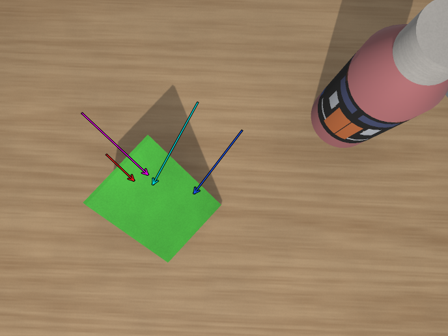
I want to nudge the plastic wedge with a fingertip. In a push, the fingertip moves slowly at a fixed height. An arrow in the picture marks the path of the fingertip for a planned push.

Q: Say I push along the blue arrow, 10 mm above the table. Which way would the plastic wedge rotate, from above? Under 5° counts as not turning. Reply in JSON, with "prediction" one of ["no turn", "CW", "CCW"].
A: {"prediction": "CW"}

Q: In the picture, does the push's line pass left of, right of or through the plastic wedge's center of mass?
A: Right of it

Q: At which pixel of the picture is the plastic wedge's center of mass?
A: (151, 195)
